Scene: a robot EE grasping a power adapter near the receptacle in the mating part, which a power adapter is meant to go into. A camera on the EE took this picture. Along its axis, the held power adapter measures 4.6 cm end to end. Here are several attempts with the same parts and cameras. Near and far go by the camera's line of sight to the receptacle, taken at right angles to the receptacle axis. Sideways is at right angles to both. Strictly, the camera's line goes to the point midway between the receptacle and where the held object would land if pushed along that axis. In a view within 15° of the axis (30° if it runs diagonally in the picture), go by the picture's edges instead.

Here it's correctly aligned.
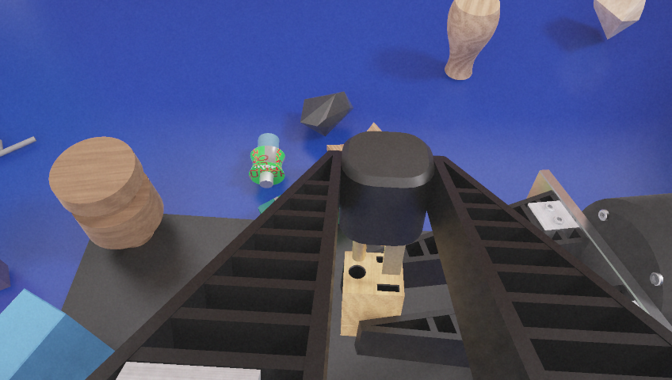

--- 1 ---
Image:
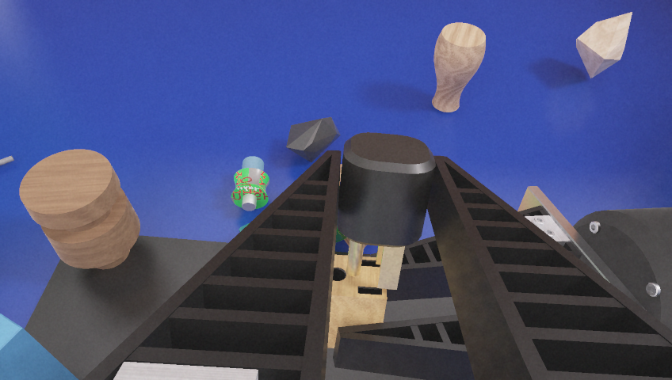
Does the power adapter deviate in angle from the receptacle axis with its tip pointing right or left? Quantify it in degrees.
1 degree left

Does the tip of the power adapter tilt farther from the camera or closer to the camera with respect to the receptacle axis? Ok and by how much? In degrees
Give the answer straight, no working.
8 degrees closer
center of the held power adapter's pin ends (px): (370, 274)

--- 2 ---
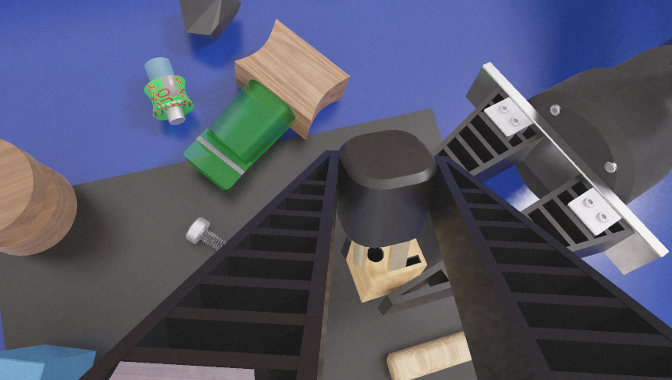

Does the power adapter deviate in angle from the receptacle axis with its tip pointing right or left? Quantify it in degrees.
12 degrees right

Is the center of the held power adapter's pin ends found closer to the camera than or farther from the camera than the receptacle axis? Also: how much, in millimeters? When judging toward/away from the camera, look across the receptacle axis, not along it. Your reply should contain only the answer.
7.1 mm closer

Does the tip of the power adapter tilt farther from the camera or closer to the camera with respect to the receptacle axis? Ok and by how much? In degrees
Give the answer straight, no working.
17 degrees closer
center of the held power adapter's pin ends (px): (375, 258)

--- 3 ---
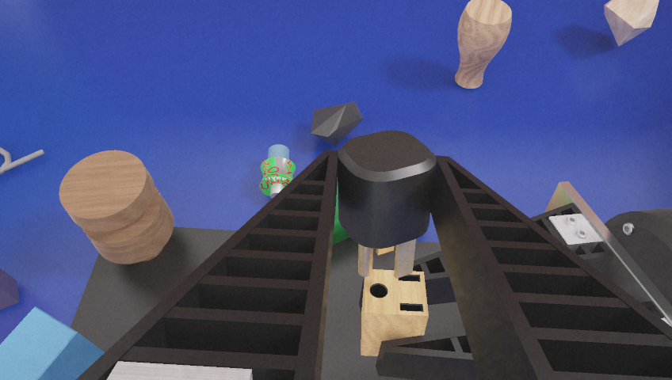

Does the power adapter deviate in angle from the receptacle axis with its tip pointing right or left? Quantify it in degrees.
3 degrees right

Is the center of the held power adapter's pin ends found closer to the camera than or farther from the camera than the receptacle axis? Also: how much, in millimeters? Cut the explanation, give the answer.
1.6 mm farther

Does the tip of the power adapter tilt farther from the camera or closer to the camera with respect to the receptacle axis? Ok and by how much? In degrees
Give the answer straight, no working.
6 degrees closer
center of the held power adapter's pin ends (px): (380, 267)

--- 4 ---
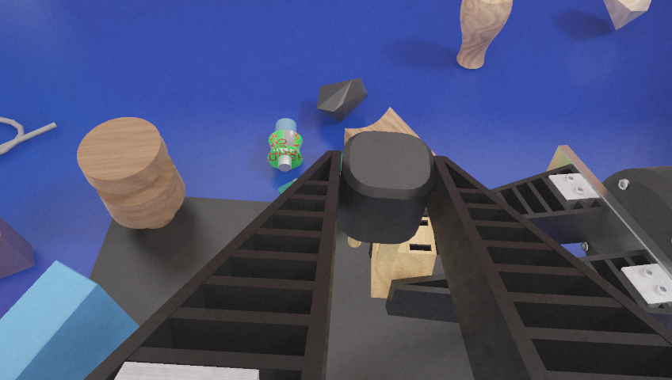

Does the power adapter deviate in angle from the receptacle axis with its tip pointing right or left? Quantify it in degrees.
4 degrees left

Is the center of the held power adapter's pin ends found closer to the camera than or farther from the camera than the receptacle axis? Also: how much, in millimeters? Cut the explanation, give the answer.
9.1 mm closer

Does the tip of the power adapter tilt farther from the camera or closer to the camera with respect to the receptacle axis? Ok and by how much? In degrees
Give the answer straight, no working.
11 degrees farther
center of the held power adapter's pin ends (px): (370, 243)

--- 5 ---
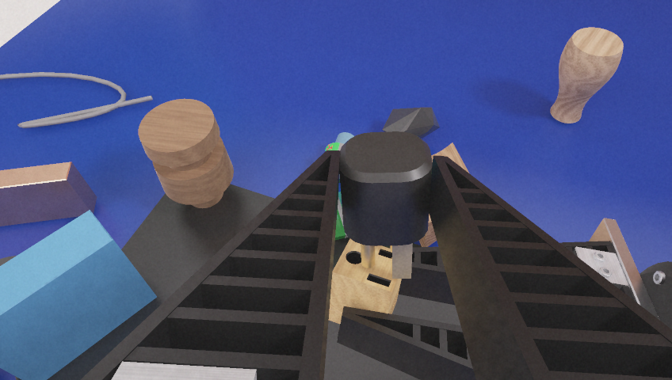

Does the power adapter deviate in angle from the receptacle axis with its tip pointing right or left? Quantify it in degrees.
7 degrees right

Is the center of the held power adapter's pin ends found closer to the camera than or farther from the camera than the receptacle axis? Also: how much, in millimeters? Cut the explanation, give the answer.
1.0 mm closer

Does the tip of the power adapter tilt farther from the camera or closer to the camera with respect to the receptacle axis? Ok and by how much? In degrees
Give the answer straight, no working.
0 degrees
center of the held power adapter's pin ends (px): (385, 263)

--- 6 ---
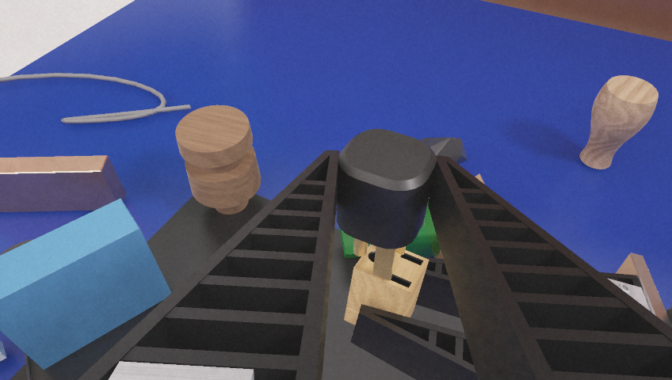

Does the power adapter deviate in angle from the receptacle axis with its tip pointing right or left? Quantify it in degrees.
3 degrees right

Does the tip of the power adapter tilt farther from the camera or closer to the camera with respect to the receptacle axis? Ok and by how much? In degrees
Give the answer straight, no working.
8 degrees farther
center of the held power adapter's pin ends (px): (375, 258)
